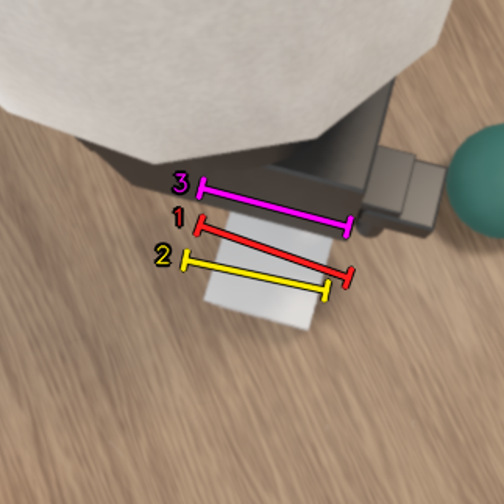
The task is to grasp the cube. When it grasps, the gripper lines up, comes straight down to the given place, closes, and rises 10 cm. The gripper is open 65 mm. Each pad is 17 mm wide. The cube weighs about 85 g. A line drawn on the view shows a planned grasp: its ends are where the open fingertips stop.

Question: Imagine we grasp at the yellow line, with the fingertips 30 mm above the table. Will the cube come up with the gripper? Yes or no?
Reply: Yes
